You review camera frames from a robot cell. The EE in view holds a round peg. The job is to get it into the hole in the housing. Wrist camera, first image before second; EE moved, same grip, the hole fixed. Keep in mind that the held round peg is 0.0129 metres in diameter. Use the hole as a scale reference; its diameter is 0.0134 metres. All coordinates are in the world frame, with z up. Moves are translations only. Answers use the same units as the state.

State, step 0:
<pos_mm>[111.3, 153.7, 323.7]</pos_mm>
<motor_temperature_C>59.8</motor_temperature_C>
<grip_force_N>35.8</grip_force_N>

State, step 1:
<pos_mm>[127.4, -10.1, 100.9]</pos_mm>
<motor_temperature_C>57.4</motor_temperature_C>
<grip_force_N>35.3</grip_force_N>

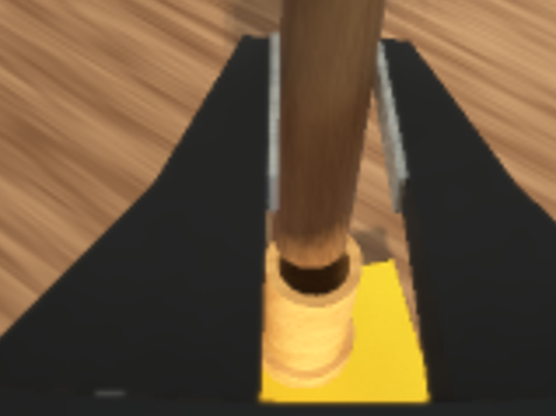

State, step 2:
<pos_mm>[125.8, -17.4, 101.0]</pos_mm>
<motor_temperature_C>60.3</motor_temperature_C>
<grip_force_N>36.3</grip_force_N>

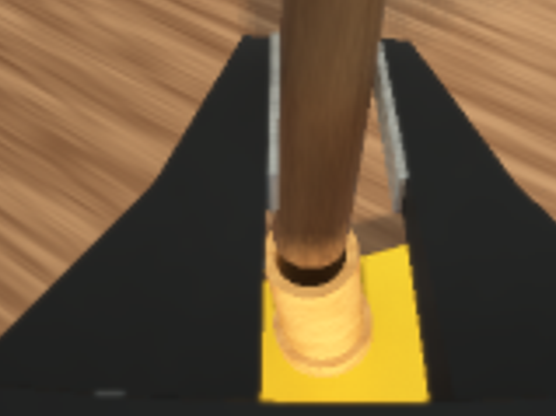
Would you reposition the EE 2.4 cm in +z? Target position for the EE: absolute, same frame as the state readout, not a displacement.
[125.8, -17.4, 125.0]
